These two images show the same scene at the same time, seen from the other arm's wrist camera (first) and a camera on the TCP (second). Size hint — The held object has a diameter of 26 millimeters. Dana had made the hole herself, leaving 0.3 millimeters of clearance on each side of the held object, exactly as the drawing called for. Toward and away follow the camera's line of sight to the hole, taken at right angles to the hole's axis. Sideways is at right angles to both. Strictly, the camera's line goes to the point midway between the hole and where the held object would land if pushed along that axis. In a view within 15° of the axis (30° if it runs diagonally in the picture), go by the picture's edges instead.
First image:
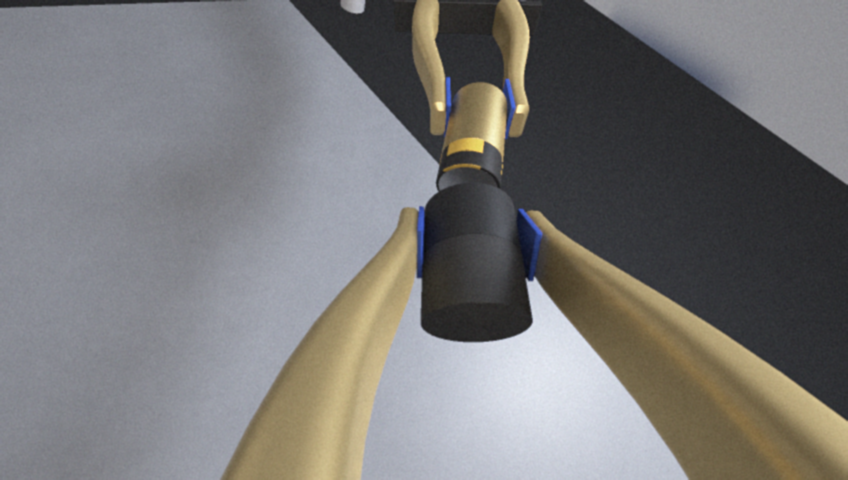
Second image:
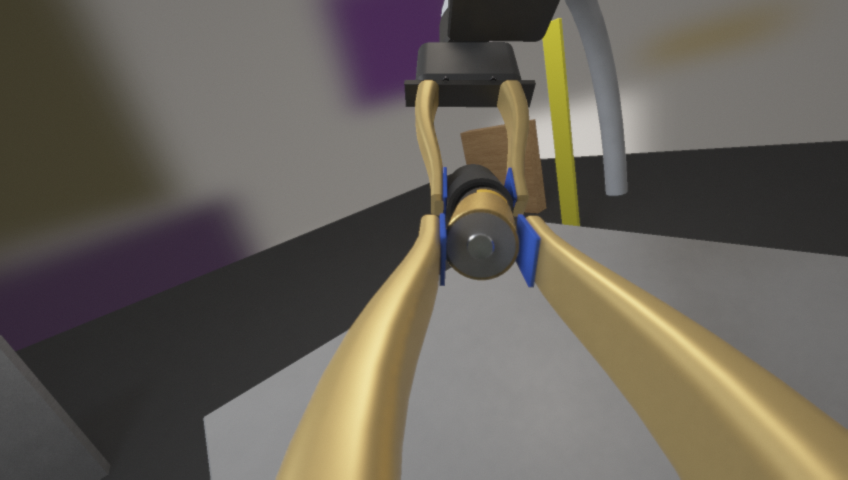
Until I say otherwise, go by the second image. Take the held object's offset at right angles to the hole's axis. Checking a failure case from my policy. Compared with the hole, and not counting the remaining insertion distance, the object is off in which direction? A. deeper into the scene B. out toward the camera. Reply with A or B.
B
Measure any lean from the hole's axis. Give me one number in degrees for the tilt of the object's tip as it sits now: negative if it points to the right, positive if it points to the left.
-6°
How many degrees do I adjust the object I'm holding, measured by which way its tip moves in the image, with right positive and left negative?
-6°
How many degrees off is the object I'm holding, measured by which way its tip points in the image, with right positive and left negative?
6°
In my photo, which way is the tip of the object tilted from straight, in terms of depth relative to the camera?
Away from the camera
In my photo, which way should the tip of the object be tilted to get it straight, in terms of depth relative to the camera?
Toward the camera
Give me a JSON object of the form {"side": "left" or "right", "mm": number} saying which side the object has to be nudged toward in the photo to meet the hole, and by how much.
{"side": "left", "mm": 0.9}
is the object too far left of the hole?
no
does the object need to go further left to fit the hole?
yes
